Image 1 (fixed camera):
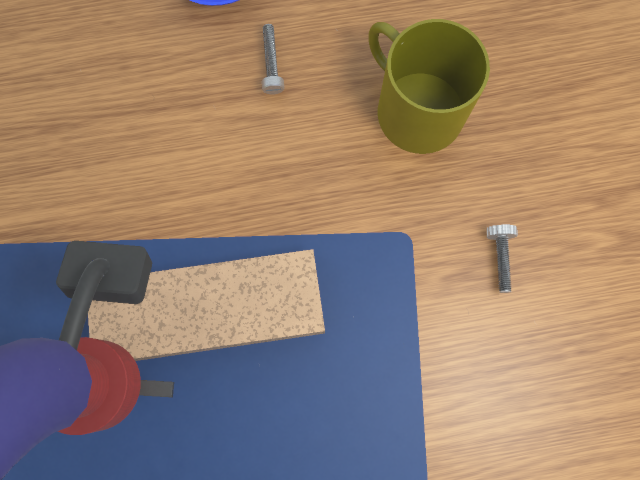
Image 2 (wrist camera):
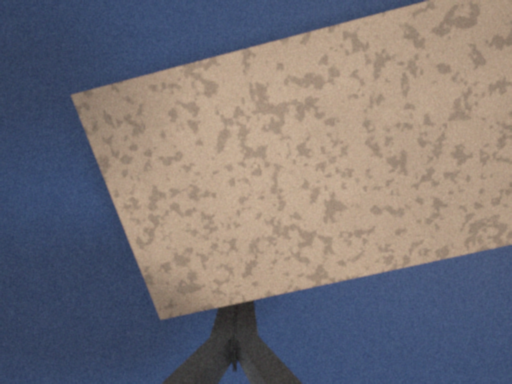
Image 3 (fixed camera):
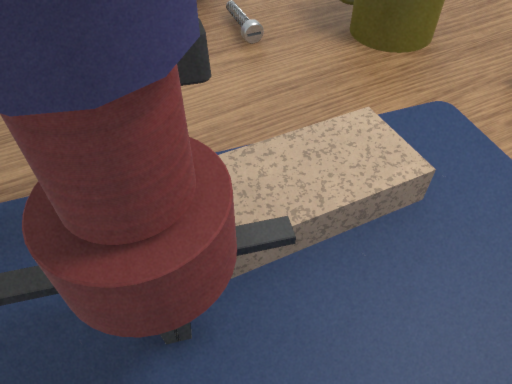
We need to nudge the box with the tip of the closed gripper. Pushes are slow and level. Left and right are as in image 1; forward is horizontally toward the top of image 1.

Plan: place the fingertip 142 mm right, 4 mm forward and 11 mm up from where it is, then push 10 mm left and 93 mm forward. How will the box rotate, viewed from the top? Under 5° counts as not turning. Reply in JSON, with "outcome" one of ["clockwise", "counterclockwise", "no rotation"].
{"outcome": "counterclockwise"}
